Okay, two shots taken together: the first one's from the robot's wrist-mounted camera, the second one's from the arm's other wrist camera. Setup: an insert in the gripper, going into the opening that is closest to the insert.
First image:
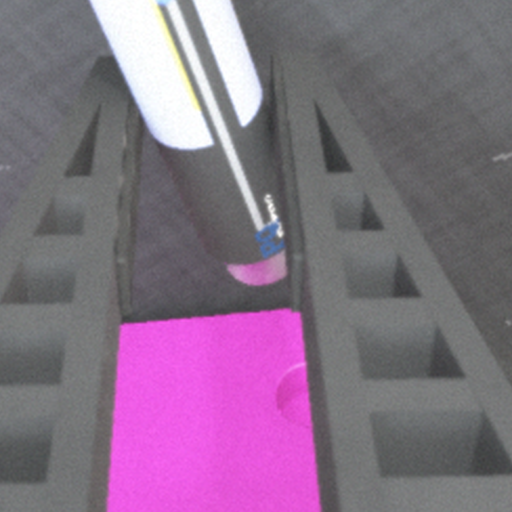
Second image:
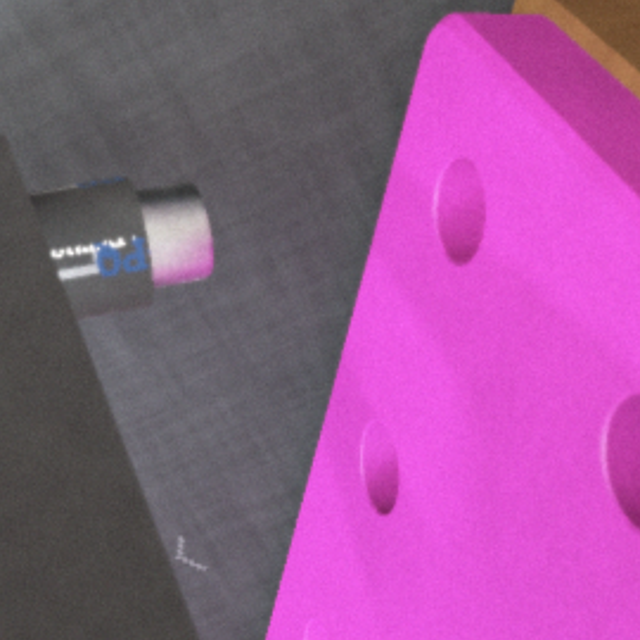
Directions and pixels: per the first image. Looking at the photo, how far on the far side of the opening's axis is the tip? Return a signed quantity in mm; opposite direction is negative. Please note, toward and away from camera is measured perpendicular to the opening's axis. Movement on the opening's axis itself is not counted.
3.7

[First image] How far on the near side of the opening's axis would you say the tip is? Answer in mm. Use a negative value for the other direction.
-3.7

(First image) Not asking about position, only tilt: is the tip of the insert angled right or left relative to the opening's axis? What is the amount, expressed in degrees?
Right, 9.9°

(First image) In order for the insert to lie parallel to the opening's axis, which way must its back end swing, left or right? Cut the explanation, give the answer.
Right

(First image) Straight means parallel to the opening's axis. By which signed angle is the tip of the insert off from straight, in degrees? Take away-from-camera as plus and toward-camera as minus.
+3.6°

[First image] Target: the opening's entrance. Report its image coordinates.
(313, 393)

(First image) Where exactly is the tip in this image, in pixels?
(264, 254)

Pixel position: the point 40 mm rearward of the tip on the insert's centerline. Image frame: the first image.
(180, 46)

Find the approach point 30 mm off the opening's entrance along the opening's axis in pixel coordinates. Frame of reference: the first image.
(299, 257)

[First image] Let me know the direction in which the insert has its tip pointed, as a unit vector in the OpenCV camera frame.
[0.29, 0.74, 0.61]

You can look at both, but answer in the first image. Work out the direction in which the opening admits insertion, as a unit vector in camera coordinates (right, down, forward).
[0.12, 0.81, 0.58]

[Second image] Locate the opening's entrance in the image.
(458, 210)

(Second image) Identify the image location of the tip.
(199, 229)

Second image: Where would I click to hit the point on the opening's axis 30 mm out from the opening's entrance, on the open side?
(189, 210)

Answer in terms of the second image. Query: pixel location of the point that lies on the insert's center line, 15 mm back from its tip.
(69, 253)

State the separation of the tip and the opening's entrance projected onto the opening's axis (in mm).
27.4 mm

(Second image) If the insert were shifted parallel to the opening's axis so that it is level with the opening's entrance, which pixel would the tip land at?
(434, 229)

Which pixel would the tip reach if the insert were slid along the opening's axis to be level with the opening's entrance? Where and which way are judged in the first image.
(280, 376)
